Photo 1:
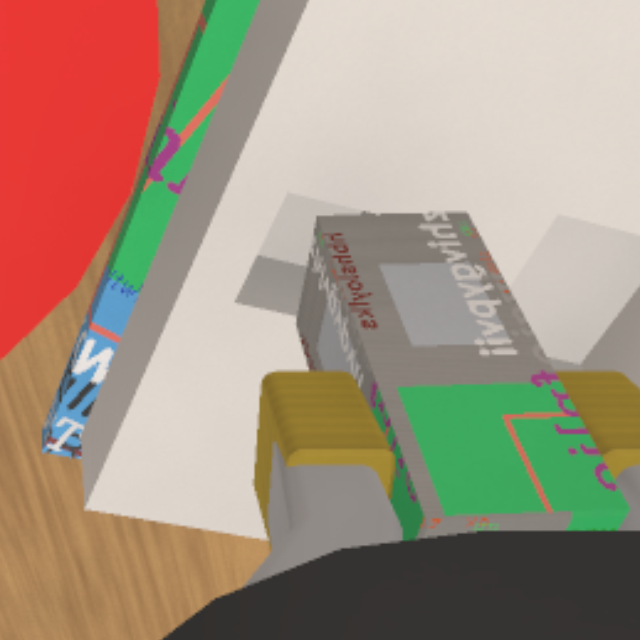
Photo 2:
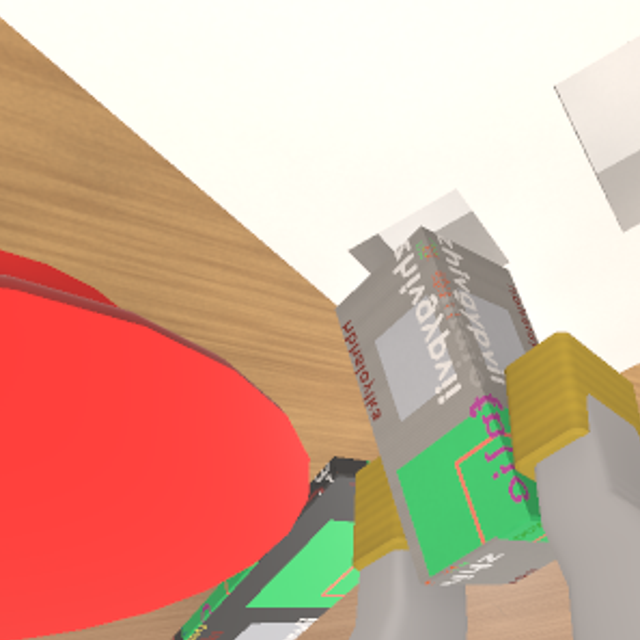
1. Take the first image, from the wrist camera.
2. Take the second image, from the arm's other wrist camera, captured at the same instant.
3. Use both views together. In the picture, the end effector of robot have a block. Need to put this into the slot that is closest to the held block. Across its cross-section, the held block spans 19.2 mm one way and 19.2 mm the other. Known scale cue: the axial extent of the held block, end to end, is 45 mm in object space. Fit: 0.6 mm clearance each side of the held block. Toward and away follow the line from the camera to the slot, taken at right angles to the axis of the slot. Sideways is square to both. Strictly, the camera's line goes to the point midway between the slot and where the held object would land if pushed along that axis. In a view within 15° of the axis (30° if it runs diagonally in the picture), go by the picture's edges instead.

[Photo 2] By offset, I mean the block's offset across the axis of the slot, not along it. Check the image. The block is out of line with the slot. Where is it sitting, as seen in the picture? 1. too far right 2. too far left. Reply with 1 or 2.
2

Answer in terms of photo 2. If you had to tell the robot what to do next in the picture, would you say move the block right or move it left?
I'd say move it right.

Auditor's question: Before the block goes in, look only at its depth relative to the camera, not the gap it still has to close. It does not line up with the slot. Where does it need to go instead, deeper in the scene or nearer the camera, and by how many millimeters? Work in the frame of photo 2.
Deeper in the scene, 9 mm

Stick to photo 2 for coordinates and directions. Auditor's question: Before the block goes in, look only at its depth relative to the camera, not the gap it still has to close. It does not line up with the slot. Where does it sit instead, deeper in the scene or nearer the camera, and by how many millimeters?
Nearer the camera, 9 mm

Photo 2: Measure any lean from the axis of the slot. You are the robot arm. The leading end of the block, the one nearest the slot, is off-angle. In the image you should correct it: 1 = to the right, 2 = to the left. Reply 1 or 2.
1

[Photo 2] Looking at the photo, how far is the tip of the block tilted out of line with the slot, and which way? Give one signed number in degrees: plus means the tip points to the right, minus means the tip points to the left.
-3°

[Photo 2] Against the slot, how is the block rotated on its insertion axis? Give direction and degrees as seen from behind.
Anticlockwise 17°

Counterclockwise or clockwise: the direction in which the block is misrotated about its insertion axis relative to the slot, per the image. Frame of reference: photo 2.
counterclockwise

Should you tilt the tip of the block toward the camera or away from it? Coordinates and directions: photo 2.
away

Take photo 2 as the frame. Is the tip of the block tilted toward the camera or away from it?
toward

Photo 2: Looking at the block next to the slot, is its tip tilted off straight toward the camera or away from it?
Its tip is tilted off toward the camera.
